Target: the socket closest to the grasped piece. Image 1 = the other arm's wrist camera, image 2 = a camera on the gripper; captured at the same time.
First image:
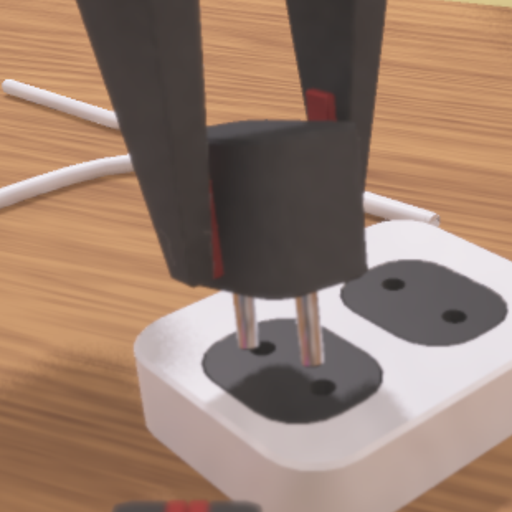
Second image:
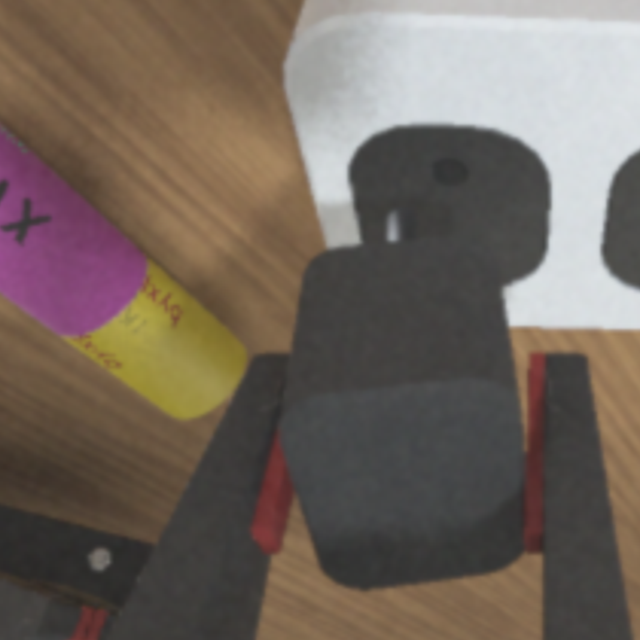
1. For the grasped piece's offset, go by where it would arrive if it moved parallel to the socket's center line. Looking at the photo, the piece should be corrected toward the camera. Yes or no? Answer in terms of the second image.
Yes
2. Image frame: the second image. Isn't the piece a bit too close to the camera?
No
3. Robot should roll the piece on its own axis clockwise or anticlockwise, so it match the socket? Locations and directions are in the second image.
clockwise
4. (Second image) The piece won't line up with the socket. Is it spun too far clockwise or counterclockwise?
It's spun 2.3° too far counterclockwise.
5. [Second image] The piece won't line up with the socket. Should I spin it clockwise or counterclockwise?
Spin it 2.3° clockwise.
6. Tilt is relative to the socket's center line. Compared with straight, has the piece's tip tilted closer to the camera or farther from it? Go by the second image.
Farther from the camera.
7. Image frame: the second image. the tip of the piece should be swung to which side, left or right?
right
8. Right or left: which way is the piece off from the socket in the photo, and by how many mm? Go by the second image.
Left, 5 mm
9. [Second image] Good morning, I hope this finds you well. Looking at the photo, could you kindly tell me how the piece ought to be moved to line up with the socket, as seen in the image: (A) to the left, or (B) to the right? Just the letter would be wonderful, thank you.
B
